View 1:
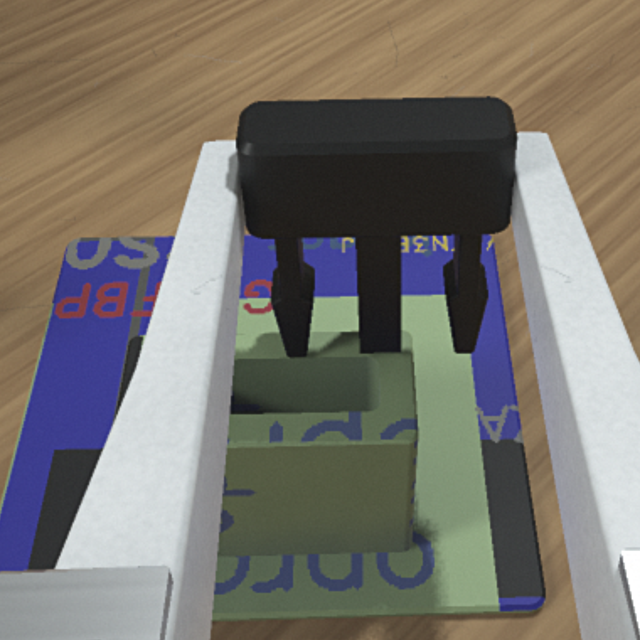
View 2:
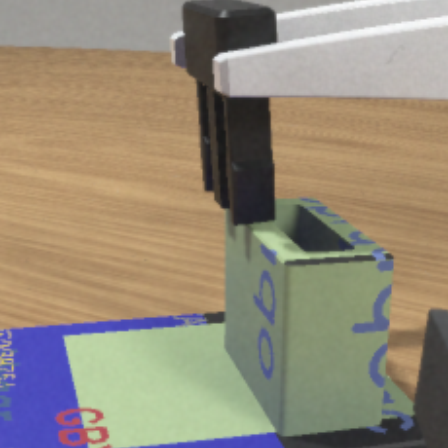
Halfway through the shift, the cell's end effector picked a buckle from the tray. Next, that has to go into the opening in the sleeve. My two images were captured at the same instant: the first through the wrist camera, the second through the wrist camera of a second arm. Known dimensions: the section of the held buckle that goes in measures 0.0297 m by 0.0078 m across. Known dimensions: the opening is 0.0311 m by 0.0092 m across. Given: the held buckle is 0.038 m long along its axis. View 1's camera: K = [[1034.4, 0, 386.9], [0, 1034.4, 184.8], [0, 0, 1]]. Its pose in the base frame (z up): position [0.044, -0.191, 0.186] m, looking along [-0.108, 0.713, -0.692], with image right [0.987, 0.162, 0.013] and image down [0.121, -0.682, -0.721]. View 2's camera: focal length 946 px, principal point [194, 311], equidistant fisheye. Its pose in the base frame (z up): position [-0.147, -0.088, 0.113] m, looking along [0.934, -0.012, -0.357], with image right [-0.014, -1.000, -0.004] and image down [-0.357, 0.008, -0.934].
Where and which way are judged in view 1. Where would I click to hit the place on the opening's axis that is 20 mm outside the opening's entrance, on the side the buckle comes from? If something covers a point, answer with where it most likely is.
[257, 291]

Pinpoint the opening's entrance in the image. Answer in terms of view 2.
[302, 226]

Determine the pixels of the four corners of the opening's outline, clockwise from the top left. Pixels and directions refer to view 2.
[254, 206], [299, 203], [358, 249], [305, 253]

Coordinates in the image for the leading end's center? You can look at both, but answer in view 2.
[237, 203]

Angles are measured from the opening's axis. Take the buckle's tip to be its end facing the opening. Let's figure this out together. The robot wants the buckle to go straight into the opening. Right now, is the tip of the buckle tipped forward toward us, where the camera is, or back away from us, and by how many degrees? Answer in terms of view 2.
Back away from us, 2 degrees.

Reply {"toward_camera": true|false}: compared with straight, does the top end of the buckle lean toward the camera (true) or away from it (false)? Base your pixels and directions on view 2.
{"toward_camera": true}

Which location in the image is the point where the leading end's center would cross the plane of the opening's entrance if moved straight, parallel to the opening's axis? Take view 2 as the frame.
[237, 206]

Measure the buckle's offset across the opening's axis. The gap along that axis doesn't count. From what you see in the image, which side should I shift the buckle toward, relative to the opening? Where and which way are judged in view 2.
The right

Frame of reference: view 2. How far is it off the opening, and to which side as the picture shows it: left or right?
12.2 mm to the left

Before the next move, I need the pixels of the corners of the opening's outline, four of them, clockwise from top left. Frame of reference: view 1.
[159, 360], [379, 356], [381, 411], [151, 416]

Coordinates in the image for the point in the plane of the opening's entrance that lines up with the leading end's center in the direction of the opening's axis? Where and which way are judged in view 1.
[380, 337]

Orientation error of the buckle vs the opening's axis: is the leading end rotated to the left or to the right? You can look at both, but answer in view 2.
right

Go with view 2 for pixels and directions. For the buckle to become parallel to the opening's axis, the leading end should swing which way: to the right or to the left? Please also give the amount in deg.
left, 4°

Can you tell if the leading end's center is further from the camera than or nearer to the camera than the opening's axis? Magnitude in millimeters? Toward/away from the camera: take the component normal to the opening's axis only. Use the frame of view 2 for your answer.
further, 12.8 mm

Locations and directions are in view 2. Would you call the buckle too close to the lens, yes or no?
No

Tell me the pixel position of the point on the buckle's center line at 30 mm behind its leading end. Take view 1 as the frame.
[377, 173]

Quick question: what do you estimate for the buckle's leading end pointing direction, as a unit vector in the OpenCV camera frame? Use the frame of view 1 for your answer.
[0.01, 0.77, 0.64]

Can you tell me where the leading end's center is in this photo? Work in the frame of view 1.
[380, 334]

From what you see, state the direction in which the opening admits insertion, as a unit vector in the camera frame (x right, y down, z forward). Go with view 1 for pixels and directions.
[-0.01, 0.72, 0.69]

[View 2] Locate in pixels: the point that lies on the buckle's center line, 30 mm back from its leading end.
[227, 48]

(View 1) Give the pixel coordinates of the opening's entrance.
[268, 385]

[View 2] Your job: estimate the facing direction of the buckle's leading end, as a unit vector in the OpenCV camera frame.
[0.07, 0.92, 0.39]

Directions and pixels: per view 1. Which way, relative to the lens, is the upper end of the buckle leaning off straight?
Away from the lens

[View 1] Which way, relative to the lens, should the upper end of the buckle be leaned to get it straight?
Toward the lens

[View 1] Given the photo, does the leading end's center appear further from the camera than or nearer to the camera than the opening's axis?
further

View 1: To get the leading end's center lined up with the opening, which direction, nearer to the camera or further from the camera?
nearer
